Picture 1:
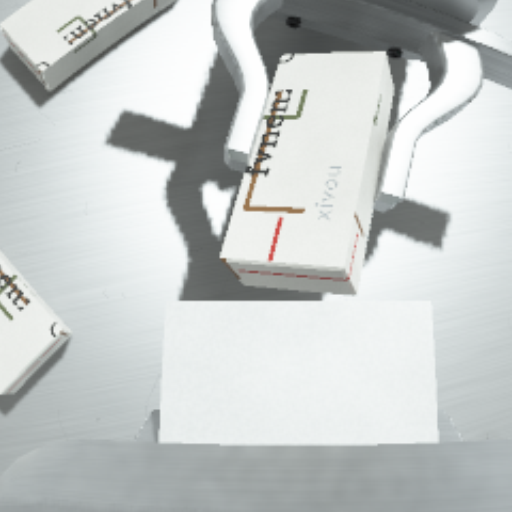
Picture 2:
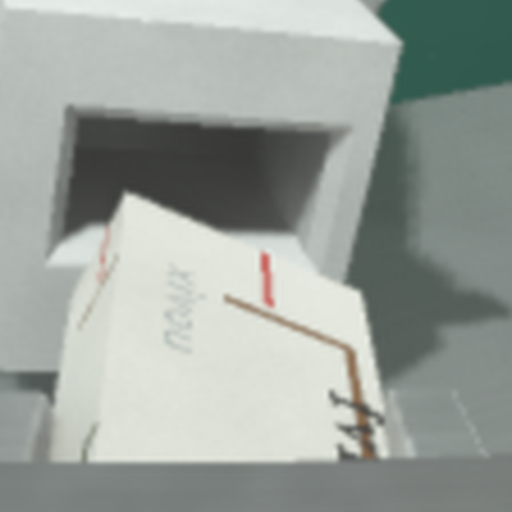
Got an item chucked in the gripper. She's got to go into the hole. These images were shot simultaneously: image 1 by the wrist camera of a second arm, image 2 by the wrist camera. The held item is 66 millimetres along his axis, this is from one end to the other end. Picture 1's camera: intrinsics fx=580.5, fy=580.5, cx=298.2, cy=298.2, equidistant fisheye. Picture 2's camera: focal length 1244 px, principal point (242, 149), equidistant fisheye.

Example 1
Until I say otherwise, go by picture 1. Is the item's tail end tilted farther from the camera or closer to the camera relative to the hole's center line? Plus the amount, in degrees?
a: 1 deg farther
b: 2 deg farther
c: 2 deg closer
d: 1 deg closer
b
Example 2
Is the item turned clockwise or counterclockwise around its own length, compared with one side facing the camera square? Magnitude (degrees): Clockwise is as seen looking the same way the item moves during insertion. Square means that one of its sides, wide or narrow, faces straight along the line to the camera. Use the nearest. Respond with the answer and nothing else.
clockwise, 22 deg
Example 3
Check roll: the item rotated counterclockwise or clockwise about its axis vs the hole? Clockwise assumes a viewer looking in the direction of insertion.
clockwise
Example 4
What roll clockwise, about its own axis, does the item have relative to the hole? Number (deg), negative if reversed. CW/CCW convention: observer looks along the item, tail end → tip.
+17
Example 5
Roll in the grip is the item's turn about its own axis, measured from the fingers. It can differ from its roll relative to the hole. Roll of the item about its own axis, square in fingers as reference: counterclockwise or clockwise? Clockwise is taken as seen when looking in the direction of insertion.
clockwise
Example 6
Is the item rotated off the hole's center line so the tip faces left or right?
left
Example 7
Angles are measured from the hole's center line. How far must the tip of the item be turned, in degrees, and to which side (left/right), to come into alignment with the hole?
12 degrees, right
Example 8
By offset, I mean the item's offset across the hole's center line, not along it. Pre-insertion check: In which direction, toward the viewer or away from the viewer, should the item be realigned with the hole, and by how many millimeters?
Toward the viewer, 6 mm
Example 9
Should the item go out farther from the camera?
No
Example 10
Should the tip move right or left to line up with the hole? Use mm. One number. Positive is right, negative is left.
0
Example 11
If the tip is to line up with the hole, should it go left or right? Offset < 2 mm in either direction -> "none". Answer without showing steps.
none
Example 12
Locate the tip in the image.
(288, 278)
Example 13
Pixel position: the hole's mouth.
(287, 330)
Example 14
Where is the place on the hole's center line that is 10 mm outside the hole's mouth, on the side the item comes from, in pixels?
(287, 286)
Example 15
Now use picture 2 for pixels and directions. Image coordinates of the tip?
(216, 291)
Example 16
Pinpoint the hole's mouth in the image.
(200, 195)
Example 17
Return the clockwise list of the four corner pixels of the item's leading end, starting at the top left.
(130, 196), (352, 292), (296, 377), (80, 290)
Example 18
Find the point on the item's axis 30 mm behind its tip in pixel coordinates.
(218, 454)
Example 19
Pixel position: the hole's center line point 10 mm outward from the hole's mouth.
(217, 233)
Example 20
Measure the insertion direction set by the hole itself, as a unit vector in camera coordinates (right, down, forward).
[-0.24, -0.42, 0.88]
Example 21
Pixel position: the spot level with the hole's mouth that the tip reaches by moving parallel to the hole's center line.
(192, 235)
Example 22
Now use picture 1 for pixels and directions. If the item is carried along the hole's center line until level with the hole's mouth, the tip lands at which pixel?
(288, 336)
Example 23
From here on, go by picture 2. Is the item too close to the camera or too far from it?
Too far
